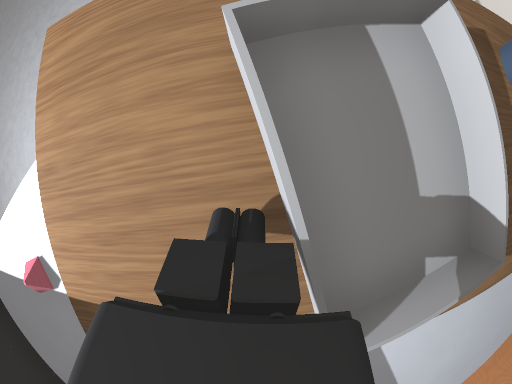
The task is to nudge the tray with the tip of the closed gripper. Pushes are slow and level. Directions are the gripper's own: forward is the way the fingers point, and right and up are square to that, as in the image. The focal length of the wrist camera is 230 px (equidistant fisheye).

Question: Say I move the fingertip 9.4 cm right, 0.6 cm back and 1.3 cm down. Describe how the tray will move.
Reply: It slides, and turns counterclockwise by about 35° (seen from above).
